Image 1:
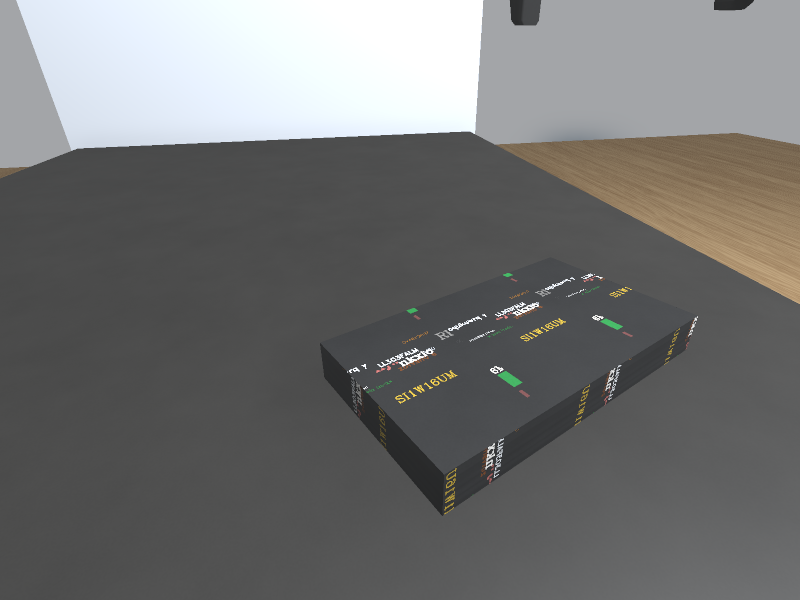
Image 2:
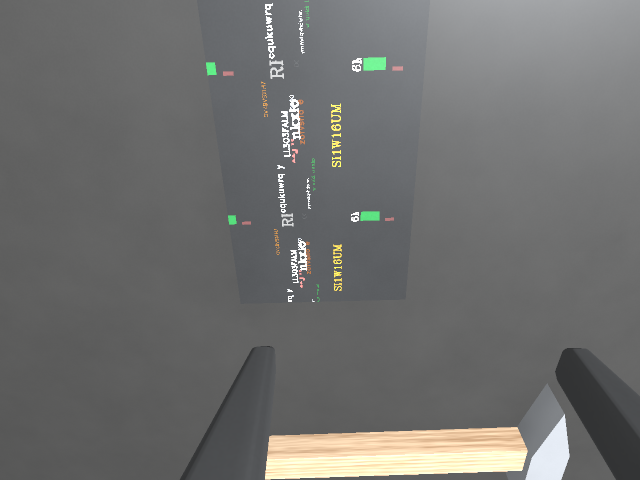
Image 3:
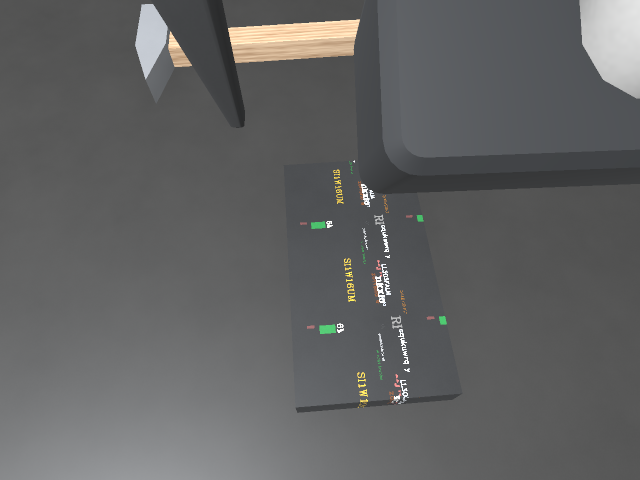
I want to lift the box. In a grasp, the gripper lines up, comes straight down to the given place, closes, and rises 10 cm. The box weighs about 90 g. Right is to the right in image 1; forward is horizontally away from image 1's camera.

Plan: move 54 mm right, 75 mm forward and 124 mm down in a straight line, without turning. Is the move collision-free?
Yes
